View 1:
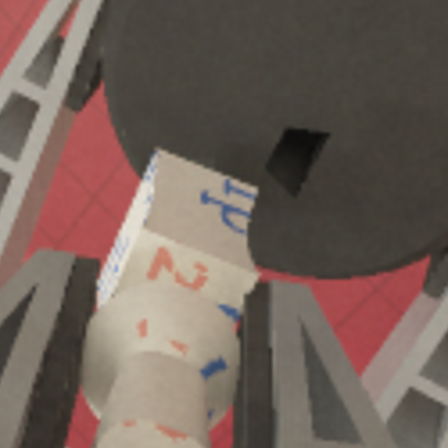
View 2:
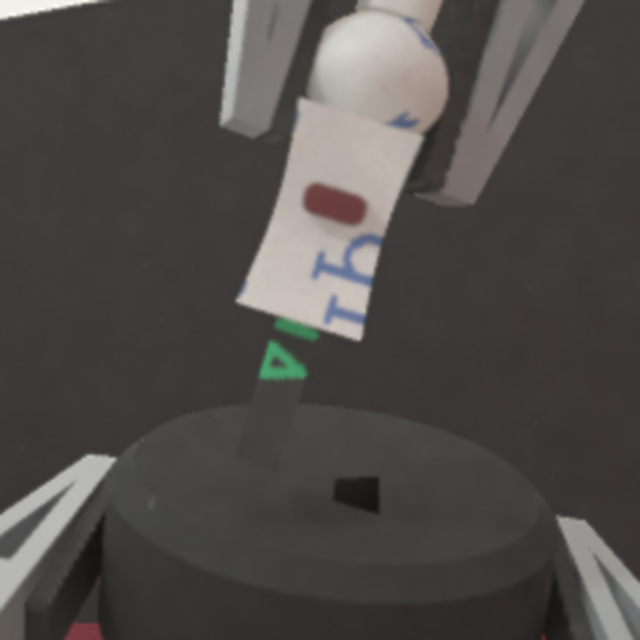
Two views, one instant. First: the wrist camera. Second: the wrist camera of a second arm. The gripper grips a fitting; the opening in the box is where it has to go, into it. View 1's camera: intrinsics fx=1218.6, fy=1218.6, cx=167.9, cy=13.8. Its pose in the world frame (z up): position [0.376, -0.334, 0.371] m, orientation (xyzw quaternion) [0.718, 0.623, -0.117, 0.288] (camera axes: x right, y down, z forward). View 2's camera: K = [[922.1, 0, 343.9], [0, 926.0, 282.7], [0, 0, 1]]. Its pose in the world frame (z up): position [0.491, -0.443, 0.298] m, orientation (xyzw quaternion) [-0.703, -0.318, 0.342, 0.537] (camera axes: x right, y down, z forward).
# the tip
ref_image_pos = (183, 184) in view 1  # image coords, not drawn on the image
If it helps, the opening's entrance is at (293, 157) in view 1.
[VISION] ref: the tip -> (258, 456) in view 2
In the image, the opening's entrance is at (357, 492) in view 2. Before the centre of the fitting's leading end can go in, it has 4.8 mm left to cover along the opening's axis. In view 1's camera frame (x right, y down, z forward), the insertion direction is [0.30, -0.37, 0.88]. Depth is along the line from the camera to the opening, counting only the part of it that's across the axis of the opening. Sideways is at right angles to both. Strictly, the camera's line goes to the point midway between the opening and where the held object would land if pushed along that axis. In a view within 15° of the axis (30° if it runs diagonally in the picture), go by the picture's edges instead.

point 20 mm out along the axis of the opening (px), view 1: (250, 257)
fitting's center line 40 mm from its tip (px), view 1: (155, 395)
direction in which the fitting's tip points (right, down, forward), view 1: [0.06, -0.27, 0.96]
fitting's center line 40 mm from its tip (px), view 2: (389, 33)
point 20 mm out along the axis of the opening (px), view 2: (383, 291)
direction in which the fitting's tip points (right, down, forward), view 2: [-0.30, 0.95, -0.03]
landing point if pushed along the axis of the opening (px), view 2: (253, 506)
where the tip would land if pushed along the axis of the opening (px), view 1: (195, 163)
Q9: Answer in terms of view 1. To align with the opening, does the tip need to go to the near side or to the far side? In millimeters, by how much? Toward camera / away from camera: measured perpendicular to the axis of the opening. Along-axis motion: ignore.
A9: near side, 6.6 mm
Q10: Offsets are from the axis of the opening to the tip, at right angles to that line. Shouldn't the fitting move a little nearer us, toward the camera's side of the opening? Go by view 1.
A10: Yes
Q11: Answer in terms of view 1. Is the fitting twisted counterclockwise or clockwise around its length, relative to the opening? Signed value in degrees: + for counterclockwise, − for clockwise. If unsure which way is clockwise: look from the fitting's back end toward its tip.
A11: 1
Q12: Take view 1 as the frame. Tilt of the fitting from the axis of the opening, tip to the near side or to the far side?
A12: far side
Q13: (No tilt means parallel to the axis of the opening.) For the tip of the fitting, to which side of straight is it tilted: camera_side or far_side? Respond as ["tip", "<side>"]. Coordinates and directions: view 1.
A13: ["tip", "far_side"]
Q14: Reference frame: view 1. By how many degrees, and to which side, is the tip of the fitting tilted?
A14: 10° to the left
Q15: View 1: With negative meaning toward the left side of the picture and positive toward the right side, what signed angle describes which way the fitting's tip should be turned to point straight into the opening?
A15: +10°
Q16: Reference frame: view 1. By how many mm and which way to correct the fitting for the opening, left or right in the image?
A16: 9.3 mm right
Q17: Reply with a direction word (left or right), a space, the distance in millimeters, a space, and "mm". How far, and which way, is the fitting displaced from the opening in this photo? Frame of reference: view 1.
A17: left 9.3 mm
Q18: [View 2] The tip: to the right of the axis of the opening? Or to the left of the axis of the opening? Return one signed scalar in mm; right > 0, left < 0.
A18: -9.6
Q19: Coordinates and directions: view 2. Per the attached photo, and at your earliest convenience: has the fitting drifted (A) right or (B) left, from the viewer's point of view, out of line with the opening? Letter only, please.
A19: B
